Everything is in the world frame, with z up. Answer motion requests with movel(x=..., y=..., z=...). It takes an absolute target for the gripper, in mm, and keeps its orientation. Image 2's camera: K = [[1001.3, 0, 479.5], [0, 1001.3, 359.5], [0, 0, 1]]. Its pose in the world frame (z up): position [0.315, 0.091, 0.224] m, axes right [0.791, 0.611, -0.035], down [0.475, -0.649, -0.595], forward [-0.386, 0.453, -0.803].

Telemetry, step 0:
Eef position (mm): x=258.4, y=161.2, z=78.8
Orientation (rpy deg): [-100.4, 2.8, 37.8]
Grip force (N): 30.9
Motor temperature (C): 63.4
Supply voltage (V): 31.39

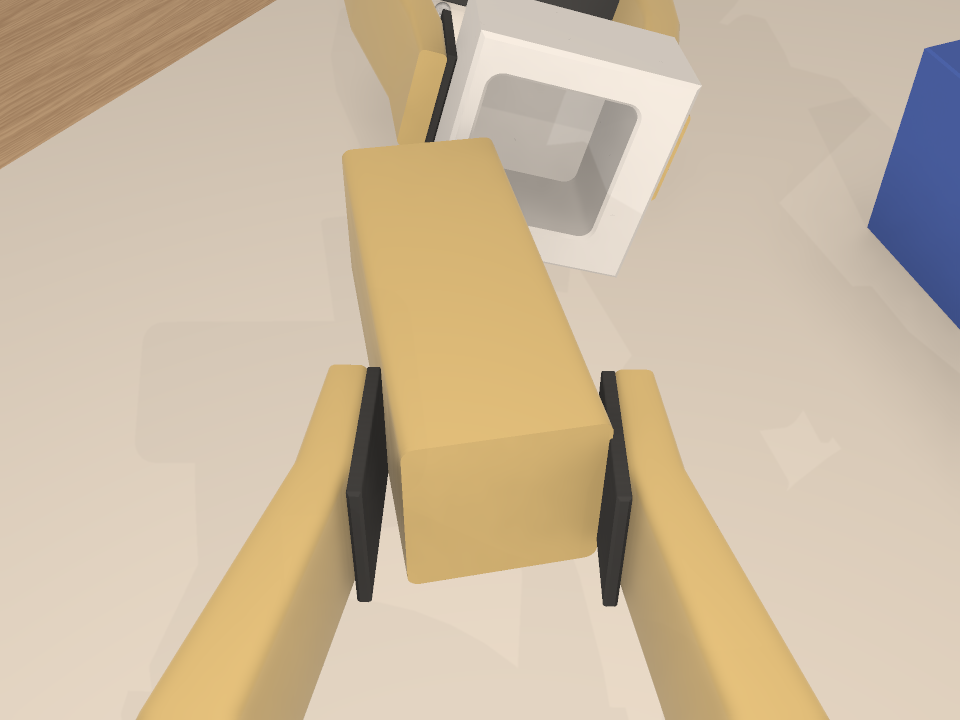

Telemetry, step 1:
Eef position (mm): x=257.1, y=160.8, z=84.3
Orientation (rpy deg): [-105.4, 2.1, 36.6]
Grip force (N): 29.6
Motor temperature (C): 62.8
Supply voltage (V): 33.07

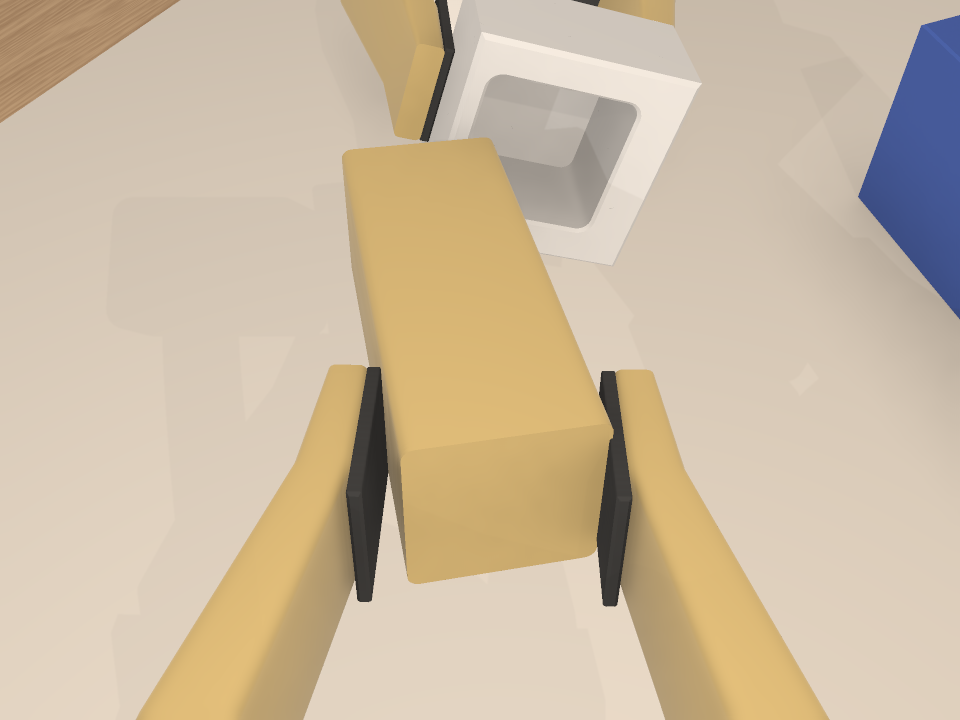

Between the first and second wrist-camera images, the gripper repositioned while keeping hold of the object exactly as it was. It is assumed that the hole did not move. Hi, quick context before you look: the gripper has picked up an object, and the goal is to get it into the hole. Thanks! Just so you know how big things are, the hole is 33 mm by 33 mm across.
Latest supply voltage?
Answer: 33.07 V

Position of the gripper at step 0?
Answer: x=258.4, y=161.2, z=78.8
